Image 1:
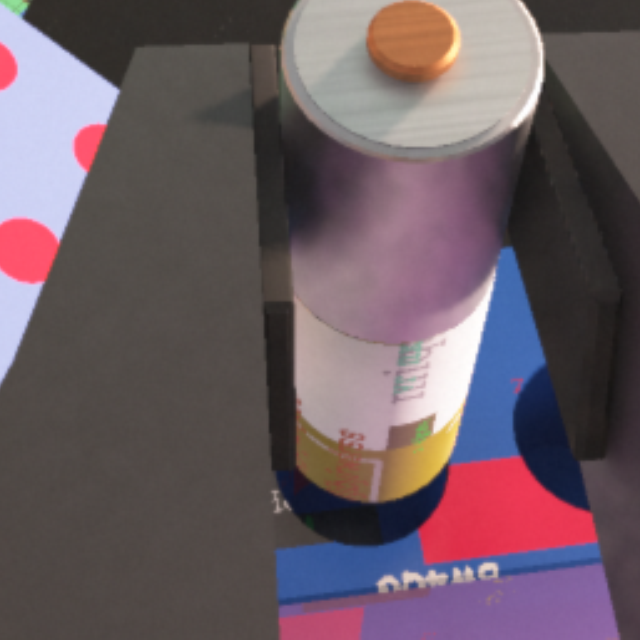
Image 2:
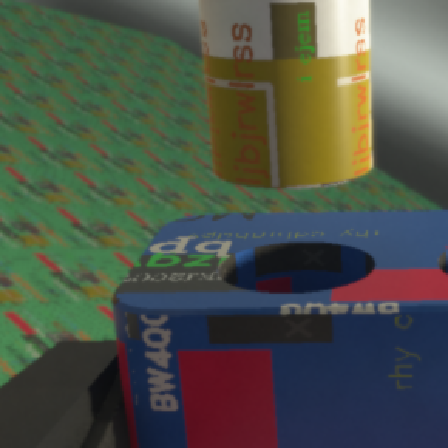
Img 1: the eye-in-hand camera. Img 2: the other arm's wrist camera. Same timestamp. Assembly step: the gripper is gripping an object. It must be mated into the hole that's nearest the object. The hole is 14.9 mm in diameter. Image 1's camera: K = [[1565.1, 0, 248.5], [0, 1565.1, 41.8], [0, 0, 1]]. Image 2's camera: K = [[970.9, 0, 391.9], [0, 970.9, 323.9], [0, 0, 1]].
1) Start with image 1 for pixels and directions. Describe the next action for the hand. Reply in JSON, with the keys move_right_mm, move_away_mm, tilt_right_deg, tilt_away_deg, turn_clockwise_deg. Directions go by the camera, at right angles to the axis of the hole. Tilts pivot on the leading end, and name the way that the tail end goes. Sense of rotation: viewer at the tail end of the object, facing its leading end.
{"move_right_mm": -0.1, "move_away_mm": -0.1, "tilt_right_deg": 0, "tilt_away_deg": 0, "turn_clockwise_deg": 0}
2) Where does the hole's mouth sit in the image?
(361, 459)
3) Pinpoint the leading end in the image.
(367, 416)
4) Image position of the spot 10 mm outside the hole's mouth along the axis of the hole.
(367, 412)
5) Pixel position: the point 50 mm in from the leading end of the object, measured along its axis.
(412, 47)
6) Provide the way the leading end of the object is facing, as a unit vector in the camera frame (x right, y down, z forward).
[0.01, 0.59, 0.80]
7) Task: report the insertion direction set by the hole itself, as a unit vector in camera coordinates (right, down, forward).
[0.01, 0.59, 0.81]
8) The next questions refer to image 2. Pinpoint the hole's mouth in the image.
(296, 265)
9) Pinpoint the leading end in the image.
(293, 171)
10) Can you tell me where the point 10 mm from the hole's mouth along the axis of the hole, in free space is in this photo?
(291, 160)
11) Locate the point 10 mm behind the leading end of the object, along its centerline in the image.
(287, 57)
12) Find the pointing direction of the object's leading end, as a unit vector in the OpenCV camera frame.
[0.01, 0.92, 0.38]
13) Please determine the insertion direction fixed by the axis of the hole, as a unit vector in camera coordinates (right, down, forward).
[0.01, 0.92, 0.39]
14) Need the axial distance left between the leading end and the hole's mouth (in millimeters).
9.0 mm
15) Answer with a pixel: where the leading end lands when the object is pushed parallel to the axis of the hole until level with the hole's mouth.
(298, 265)
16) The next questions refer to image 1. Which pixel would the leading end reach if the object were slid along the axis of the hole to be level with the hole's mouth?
(362, 458)
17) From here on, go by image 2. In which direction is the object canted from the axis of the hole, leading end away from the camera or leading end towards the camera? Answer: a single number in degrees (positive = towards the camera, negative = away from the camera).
0
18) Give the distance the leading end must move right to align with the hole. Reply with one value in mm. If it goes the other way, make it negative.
-0.1
